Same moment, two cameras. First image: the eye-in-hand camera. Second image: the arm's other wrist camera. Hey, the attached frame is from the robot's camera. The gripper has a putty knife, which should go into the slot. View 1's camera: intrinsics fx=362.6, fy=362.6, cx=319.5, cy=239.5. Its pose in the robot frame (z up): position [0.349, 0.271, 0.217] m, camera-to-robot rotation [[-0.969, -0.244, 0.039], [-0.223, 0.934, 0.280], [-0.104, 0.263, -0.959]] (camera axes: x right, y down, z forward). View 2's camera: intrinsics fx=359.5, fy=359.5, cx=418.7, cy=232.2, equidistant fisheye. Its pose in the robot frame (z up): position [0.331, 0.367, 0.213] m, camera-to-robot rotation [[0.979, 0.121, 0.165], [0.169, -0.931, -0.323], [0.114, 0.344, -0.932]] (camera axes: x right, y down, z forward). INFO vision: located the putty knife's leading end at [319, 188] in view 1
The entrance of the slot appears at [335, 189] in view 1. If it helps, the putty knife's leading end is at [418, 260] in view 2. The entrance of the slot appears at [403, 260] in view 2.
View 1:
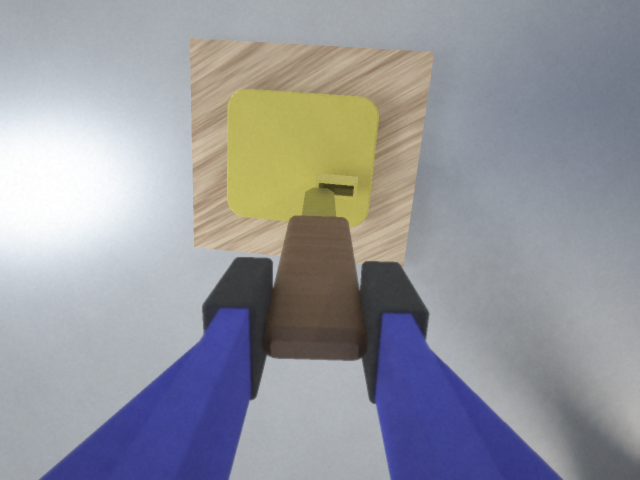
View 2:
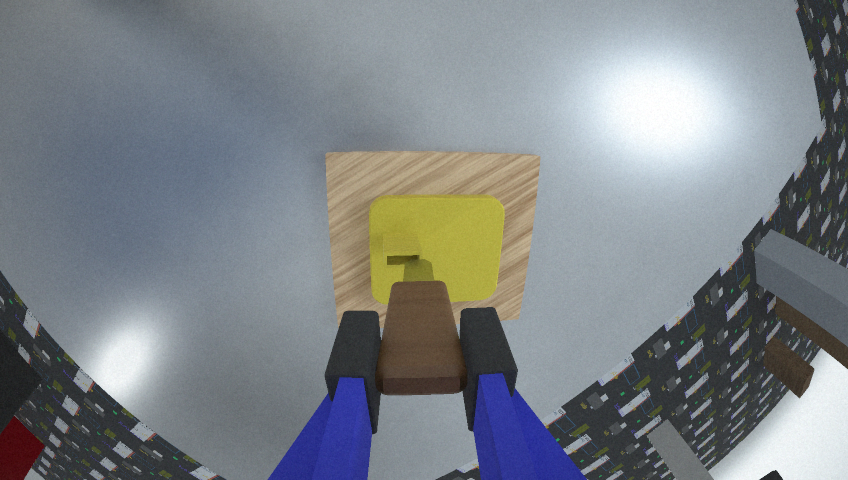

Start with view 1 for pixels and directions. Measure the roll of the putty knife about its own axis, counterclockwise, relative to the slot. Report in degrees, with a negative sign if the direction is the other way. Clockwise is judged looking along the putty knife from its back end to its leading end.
2
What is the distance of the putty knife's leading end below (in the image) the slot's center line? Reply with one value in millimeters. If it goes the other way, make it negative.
-0.5
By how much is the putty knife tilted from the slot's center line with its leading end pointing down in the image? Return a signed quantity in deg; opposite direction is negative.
-10
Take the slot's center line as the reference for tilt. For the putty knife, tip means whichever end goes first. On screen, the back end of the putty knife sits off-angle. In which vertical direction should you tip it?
Up
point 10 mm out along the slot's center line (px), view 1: [334, 192]
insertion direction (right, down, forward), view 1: [0.10, -0.26, 0.96]
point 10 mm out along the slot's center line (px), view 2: [404, 268]
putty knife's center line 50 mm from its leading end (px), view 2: [419, 295]
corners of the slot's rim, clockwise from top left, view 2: [386, 255], [419, 255], [419, 264], [387, 265]
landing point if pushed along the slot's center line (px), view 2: [417, 259]
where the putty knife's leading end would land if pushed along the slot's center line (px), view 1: [319, 188]
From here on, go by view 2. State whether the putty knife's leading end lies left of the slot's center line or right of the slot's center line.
right
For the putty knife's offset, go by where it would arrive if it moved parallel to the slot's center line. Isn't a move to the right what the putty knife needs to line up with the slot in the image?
No
